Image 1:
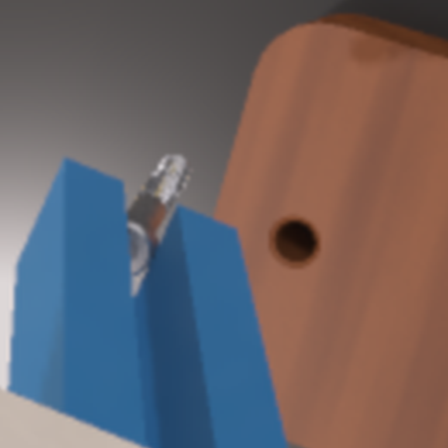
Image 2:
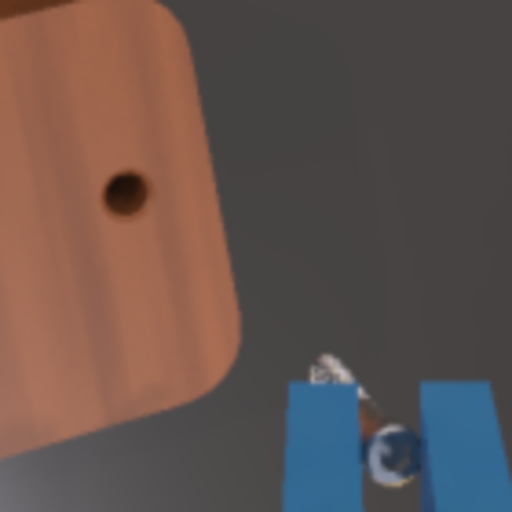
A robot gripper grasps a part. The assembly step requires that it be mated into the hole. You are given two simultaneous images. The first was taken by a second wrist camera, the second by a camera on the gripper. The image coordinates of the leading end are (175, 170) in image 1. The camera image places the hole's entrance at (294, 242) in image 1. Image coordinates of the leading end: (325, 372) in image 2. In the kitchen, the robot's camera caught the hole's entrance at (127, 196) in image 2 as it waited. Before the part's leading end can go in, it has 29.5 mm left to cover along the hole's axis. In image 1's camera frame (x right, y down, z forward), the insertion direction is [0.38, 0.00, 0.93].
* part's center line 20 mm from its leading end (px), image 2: (386, 446)
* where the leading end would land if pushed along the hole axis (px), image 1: (246, 132)
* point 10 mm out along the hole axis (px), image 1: (274, 259)
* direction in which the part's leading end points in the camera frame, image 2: [-0.15, -0.14, 0.98]
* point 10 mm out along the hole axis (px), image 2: (156, 227)
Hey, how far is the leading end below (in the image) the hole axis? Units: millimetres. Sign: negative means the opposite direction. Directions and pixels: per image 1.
-11.2
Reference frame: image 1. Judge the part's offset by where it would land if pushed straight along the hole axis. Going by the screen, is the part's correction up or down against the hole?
The correction is down on the screen.
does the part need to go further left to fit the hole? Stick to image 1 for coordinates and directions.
no
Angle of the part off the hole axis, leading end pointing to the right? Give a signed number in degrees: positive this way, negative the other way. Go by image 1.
-4
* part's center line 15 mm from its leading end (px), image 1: (141, 221)
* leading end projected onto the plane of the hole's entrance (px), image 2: (220, 262)
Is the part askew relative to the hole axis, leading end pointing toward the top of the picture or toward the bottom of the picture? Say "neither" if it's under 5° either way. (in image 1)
up
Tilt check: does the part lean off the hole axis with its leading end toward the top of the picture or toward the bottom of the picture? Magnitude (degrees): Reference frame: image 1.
up, 8°
